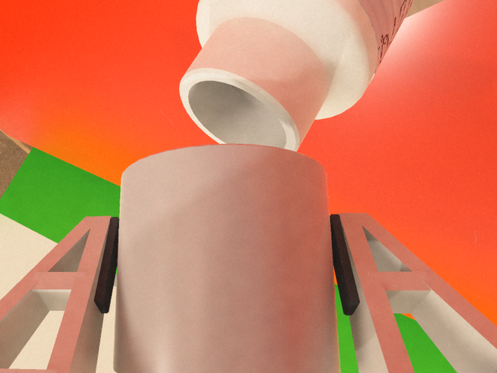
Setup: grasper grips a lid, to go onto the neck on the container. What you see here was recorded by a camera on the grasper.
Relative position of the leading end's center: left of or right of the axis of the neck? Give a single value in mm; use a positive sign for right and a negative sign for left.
3.9

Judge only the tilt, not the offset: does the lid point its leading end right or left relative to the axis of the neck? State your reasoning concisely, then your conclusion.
Leading end at (221,182)
30 mm back along its center line: (223,359)
If it were straight, that would be at (131,333)
The difference has a component of 93.0 px right
At about 6.16 px/mm, that's 93.0 / 6.16 = 15.1 mm
Its rear end leans asin(15.1 / 30) = 30° that way, so its leading end points left
Answer: left

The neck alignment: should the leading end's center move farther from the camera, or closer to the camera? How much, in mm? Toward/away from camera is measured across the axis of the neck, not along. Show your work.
Leading end at (221,182), neck at (235,121)
Gap along the axis ≈ 16.7 mm
Pushed straight on, it lands at (265,110)
Its miss has a component of 24.9 px closer to the camera
Scale that way ≈ 2.6 px/mm
Offset = 24.9 / 2.6 = 9.6 mm
Answer: 9.6 mm farther
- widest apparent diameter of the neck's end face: 130 px
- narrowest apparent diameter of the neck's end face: 65 px
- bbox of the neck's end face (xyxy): [180, 72, 295, 161]
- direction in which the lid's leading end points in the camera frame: [0.01, -0.98, 0.21]
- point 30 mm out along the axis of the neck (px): (161,241)
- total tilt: 30°
